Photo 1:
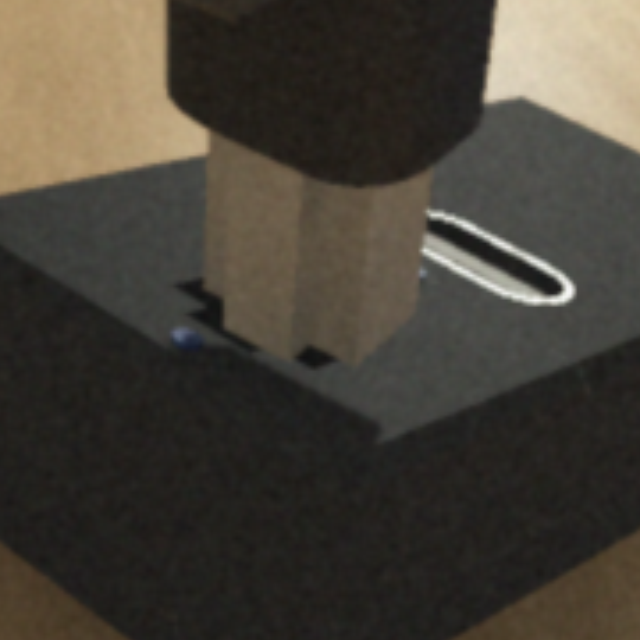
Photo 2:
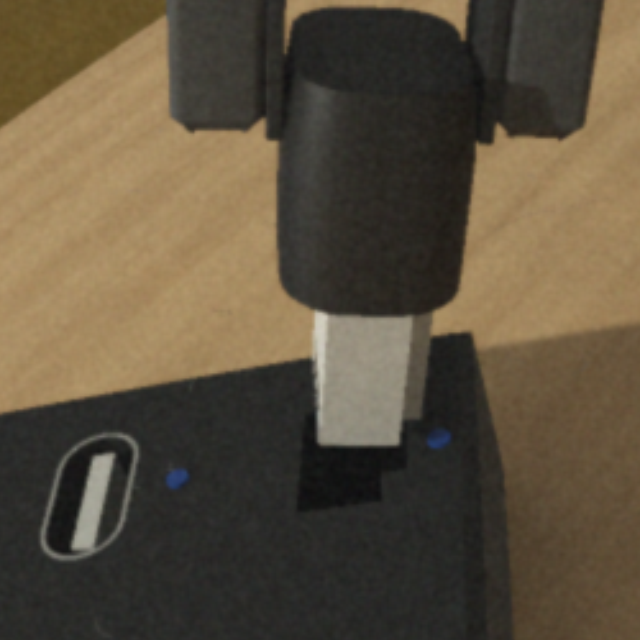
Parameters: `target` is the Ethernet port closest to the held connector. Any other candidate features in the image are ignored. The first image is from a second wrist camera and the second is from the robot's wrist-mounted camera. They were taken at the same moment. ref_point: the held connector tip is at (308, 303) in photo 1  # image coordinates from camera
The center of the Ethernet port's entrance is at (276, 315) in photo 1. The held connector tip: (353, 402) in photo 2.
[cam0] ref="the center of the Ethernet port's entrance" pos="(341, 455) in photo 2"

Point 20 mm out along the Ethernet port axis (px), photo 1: (348, 25)
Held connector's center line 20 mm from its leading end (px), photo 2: (369, 203)
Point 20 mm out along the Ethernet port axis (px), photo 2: (276, 272)
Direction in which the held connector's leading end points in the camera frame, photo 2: [0.00, 0.72, 0.69]
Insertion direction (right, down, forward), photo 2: [0.30, 0.68, 0.66]
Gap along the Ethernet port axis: 2.8 mm
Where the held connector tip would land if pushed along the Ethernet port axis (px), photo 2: (361, 425)
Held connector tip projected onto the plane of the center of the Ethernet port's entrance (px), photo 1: (298, 343)
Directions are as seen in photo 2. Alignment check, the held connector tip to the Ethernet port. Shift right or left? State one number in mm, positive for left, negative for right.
2.5
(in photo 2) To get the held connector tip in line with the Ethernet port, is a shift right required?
No
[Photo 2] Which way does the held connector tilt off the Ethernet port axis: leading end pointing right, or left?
Left
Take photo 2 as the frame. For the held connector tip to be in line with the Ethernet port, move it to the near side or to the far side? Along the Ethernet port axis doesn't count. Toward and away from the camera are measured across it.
Near side
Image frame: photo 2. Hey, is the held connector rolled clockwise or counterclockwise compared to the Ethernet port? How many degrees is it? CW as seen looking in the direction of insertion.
6 degrees counterclockwise
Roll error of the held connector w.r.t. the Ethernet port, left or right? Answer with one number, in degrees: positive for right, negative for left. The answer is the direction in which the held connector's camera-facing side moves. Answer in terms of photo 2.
6
